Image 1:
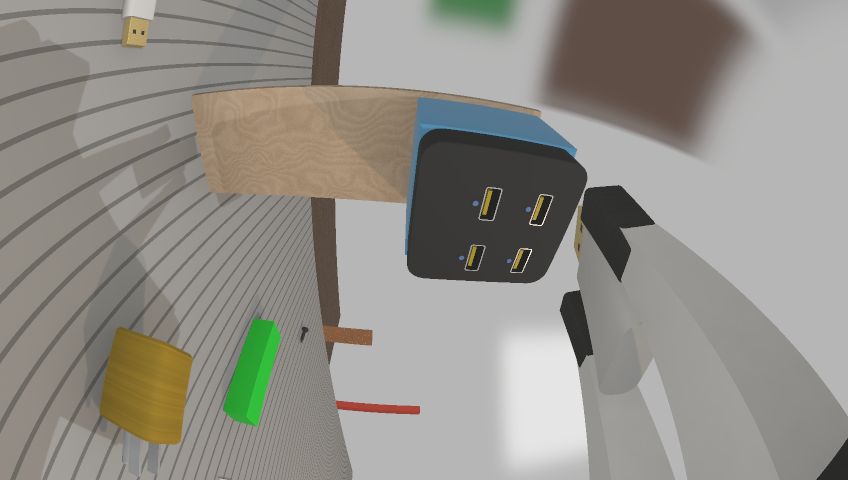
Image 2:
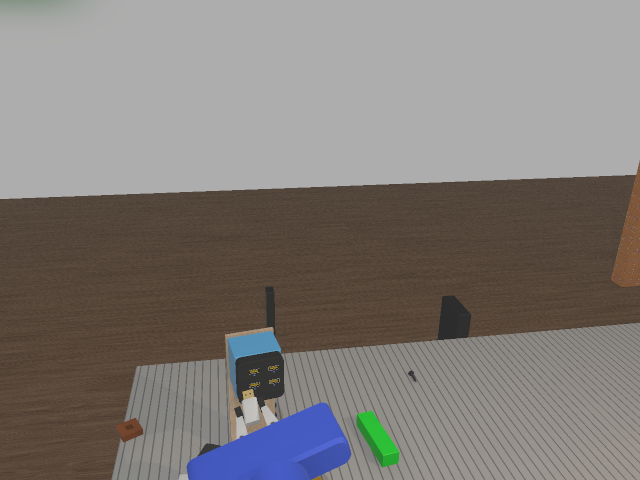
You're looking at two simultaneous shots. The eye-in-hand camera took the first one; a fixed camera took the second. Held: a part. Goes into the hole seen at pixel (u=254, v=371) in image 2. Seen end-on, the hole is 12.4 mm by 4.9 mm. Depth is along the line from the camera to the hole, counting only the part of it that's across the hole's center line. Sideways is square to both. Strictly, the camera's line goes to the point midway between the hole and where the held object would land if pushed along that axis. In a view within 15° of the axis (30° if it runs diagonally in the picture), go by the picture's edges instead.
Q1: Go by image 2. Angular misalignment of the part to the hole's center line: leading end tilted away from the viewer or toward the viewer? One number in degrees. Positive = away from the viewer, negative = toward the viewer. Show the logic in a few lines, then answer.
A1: Leading end at (247, 391)
30 mm back along its center line: (251, 413)
If it were straight, that would be at (253, 407)
The difference has a component of 5.4 px away from the viewer
At about 0.71 px/mm, that's 5.4 / 0.71 = 7.6 mm
Its tail end leans asin(7.6 / 30) = 15° that way, so its leading end points toward the viewer
So: -15
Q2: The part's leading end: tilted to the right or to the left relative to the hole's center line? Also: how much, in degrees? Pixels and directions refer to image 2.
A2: 9 degrees right
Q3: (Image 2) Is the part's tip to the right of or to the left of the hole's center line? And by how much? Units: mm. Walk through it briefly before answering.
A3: Leading end at (247, 391), hole at (254, 371)
Gap along the axis ≈ 30.0 mm
Pushed straight in, it lands at (242, 376)
Its miss has a component of 12.6 px to the left
Scale that way ≈ 0.85 px/mm
Offset = 12.6 / 0.85 = 14.8 mm
So: 14.8 mm left
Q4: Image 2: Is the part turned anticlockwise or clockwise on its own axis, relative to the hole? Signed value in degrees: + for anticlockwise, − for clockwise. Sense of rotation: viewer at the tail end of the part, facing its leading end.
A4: 15
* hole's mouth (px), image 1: (541, 210)
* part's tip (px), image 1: (584, 226)
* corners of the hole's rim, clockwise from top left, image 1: (540, 194), (552, 196), (541, 225), (529, 223)
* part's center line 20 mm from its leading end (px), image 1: (602, 273)
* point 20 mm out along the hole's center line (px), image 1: (561, 246)
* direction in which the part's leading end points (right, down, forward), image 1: [0.24, -0.50, 0.83]
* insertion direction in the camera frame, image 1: [-0.03, -0.62, 0.78]
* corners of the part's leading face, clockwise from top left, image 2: (242, 391), (252, 388), (253, 390), (243, 393)
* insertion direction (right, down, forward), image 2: [-0.32, -0.36, 0.88]
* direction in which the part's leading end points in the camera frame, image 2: [-0.22, -0.62, 0.76]
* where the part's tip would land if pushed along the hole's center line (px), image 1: (544, 173)
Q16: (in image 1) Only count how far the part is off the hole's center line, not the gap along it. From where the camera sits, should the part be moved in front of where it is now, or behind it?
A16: behind
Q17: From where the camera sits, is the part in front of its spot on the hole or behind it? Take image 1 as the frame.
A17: in front
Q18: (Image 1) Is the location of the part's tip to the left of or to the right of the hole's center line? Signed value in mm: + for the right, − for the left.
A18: 8.4
